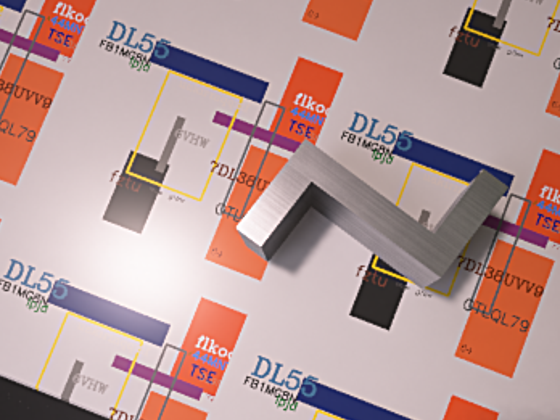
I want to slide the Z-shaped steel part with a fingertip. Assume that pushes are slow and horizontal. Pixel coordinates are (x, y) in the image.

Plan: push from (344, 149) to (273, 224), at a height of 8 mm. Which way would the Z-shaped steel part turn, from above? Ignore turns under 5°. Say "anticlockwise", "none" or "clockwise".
anticlockwise
